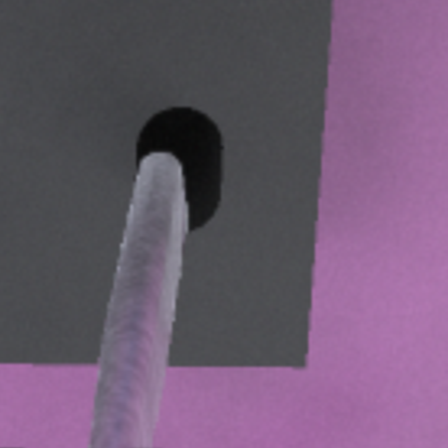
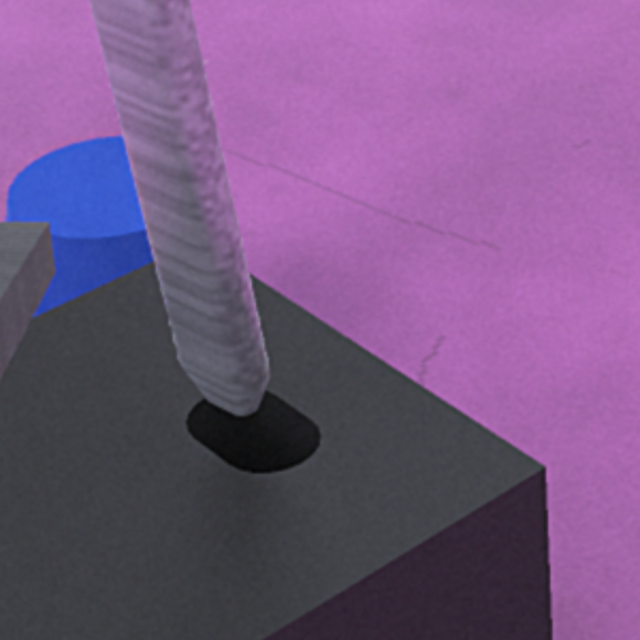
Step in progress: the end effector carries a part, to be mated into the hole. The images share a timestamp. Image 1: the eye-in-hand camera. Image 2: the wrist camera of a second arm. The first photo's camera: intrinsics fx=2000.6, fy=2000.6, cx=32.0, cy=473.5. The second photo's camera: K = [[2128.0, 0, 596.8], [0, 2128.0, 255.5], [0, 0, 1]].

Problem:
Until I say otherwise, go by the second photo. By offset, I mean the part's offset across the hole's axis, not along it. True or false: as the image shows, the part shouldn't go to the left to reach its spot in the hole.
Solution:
True
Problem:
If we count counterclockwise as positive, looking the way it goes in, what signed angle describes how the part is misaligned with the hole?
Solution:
9°
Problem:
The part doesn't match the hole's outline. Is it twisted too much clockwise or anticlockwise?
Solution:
anticlockwise
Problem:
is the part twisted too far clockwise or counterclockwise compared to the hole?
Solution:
counterclockwise
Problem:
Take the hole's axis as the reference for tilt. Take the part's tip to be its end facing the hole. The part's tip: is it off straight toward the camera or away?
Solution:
Away, by 4°.
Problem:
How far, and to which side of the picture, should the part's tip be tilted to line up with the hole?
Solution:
4° to the left
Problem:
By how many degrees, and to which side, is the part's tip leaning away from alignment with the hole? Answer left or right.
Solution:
4 degrees, right
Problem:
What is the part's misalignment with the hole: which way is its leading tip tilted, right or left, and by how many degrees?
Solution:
Right, 4 degrees
